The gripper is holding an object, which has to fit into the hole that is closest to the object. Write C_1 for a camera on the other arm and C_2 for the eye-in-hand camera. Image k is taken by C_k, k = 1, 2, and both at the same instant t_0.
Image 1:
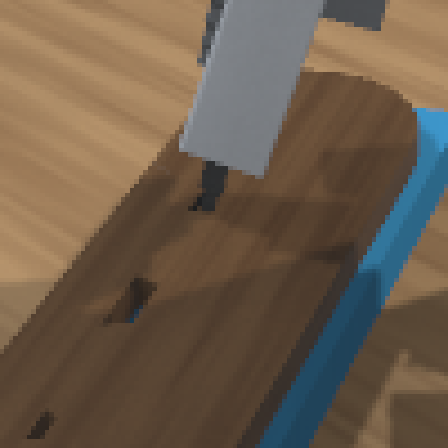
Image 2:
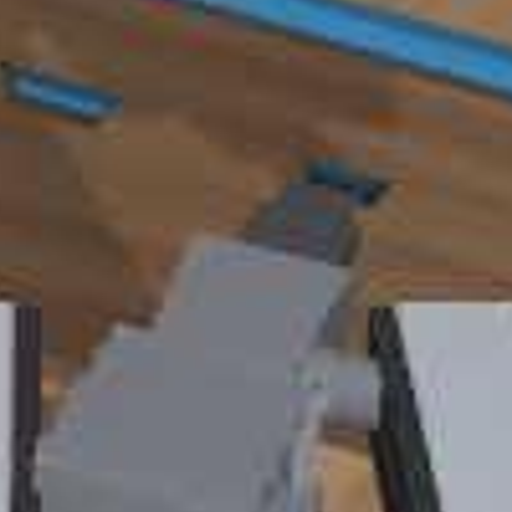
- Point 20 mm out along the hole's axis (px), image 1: [199, 49]
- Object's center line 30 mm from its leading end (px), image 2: [201, 425]
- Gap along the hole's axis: 1 mm
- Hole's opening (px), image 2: [343, 184]
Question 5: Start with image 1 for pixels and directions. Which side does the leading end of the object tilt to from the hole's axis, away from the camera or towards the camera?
Away
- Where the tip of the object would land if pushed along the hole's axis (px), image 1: [212, 202]
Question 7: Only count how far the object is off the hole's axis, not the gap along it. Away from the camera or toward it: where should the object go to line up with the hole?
Away from it
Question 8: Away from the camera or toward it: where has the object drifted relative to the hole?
Toward it
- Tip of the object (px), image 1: [211, 195]
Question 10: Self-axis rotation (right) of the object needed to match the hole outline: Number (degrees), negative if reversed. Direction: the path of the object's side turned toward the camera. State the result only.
-10
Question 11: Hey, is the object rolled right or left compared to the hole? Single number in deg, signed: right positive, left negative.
10
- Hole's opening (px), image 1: [208, 196]
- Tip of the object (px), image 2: [325, 194]
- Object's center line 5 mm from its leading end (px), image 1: [217, 167]
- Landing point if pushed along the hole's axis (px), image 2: [325, 190]
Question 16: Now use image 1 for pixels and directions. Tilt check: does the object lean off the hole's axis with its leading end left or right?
Left
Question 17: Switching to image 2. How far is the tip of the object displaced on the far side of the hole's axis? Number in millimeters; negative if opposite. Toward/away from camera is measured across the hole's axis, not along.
1
